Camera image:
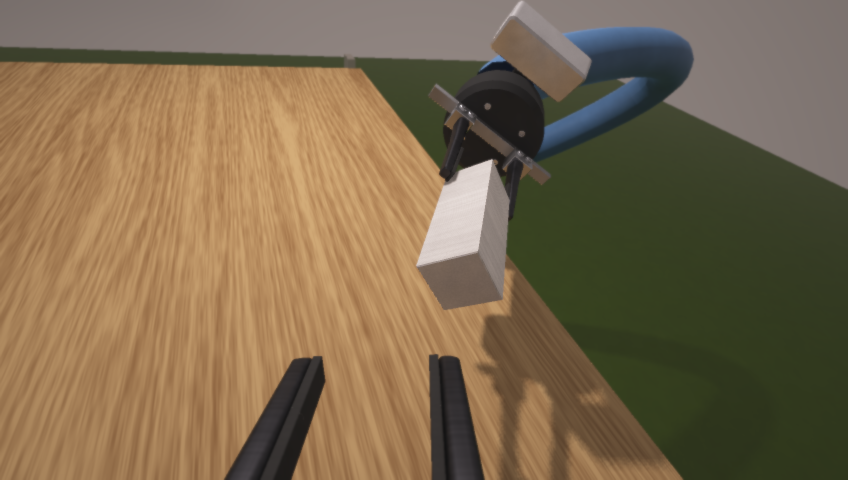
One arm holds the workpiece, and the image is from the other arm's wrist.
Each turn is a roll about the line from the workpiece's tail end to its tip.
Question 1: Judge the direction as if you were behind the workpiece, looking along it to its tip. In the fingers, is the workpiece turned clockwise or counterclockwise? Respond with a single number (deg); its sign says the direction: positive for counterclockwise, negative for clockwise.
29
